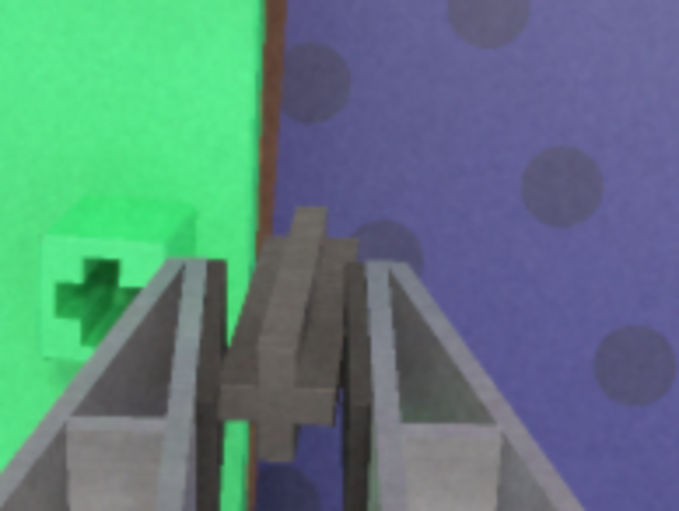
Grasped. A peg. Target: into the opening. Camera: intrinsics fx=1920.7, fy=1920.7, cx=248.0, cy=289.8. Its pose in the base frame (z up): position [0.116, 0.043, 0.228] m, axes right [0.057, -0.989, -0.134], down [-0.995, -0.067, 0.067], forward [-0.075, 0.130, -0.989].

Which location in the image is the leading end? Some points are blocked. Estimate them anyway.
(311, 251)

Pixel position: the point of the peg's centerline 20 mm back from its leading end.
(296, 315)

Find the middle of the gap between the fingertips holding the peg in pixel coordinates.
(285, 332)

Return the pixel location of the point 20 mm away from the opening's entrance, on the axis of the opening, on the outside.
(52, 363)

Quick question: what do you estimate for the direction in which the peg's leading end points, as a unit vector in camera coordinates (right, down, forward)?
[0.09, -0.28, 0.96]

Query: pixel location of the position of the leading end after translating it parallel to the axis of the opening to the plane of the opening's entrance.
(330, 209)

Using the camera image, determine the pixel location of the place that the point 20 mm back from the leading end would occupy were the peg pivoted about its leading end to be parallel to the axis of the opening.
(283, 313)

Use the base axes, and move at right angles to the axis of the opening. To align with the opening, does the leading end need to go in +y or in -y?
+y

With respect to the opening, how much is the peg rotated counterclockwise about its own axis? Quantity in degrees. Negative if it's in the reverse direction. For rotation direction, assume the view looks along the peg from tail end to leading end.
1.2

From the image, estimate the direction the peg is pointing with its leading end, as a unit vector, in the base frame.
[0.21, 0.05, -0.98]

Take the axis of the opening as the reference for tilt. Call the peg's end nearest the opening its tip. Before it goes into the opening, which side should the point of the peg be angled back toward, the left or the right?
It should be angled back toward the right.

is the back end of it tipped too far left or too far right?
right

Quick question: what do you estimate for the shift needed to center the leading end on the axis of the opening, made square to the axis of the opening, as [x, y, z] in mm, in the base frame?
[-11.0, 23.0, -2.3]

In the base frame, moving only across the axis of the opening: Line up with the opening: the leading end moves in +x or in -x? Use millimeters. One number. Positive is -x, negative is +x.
11.0

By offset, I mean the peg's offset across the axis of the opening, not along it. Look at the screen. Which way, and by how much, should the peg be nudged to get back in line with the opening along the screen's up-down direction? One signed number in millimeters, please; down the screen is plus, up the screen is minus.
+10.6 mm

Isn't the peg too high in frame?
Yes
